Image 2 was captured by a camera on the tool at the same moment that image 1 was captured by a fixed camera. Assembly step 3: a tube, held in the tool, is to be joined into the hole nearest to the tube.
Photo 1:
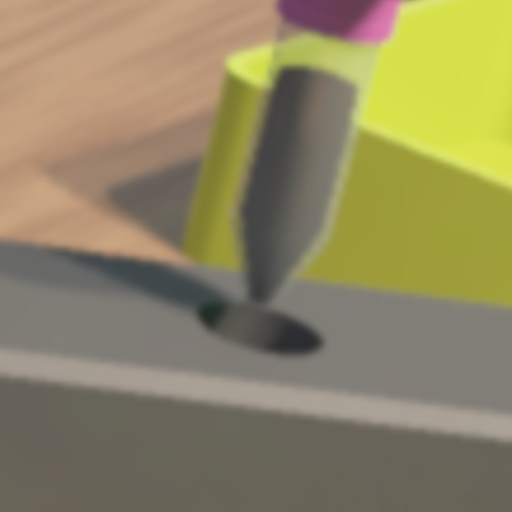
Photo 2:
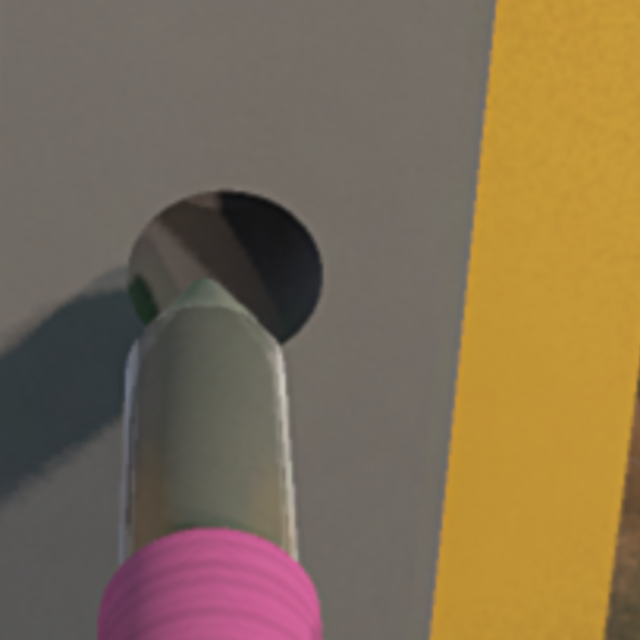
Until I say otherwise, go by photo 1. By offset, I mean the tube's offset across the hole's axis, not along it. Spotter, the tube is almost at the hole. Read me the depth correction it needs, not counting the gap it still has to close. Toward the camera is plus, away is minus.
+1.3 mm

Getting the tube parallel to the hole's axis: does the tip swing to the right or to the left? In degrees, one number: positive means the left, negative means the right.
0
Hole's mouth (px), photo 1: (259, 328)
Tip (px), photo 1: (257, 306)
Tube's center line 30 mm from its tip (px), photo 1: (327, 45)
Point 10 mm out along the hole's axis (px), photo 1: (281, 241)
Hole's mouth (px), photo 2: (225, 276)
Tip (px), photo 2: (204, 294)
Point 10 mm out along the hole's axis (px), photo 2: (224, 360)
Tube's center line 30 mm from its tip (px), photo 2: (208, 588)
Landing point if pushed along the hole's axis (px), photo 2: (204, 279)
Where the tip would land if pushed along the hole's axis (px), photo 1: (253, 322)

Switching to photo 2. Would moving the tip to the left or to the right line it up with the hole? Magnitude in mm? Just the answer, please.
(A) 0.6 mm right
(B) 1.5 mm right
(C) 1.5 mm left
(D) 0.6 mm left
B

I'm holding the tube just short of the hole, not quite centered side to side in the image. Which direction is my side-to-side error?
Leftward.

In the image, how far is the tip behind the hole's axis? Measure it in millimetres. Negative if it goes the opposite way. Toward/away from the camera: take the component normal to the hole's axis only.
0.2

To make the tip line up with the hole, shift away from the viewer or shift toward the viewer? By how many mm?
Toward, 0.2 mm
